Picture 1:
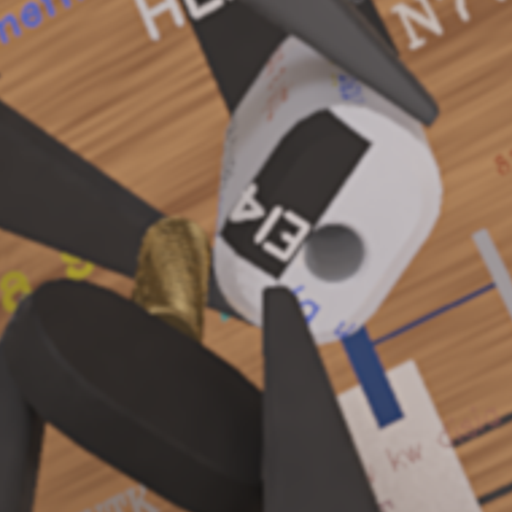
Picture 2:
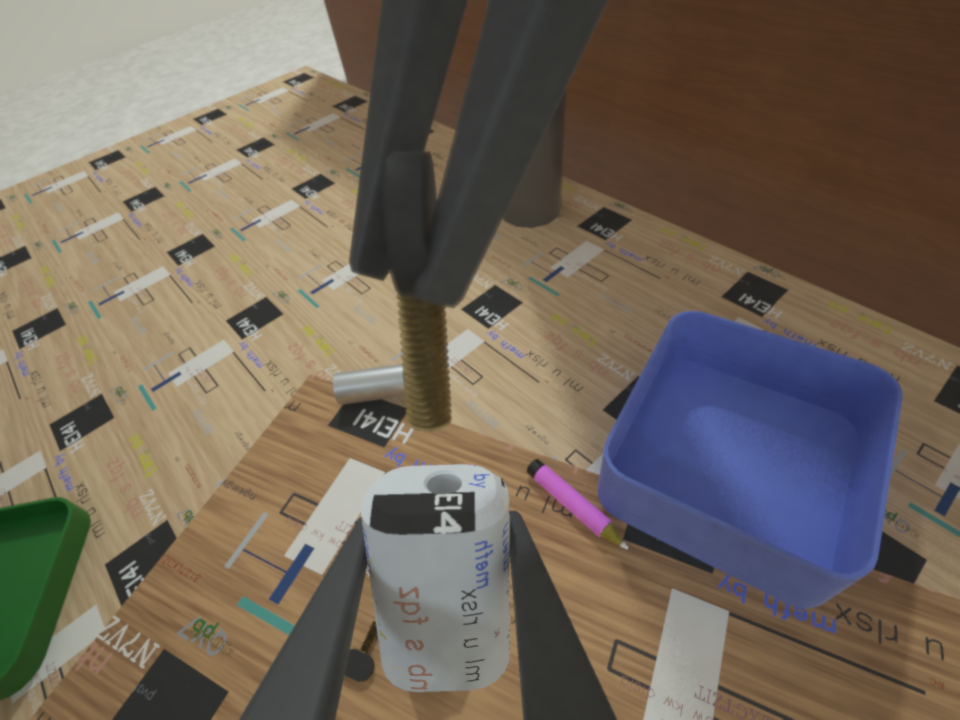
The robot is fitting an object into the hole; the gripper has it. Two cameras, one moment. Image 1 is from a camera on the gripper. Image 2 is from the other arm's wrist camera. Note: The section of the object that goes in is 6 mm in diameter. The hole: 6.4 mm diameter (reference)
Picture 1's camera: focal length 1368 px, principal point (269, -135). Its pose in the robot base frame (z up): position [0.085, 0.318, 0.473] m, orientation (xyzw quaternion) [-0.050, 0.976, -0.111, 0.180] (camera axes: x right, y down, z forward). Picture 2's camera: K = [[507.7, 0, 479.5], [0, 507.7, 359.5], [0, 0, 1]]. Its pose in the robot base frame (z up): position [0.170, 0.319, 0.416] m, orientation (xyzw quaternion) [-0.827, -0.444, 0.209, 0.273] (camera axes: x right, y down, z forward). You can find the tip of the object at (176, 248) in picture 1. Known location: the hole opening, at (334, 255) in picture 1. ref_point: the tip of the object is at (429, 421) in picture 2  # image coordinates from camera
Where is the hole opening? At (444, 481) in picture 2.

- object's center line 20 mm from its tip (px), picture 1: (159, 357)
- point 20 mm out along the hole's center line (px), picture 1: (345, 344)
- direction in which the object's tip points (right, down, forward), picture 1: [-0.01, -0.11, 0.99]
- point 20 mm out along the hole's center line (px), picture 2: (437, 380)
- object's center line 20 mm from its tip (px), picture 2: (419, 270)
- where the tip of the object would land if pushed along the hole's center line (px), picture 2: (439, 551)
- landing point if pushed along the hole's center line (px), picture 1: (190, 164)
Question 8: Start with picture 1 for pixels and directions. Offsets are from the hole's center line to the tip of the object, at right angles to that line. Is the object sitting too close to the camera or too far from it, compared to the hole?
Too close
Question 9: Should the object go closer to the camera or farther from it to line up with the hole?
Farther
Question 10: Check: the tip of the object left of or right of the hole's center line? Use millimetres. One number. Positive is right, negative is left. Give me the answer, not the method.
-14.7
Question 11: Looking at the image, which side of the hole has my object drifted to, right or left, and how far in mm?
Left, 14.7 mm
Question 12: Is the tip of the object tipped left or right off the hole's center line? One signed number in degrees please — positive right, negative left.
0
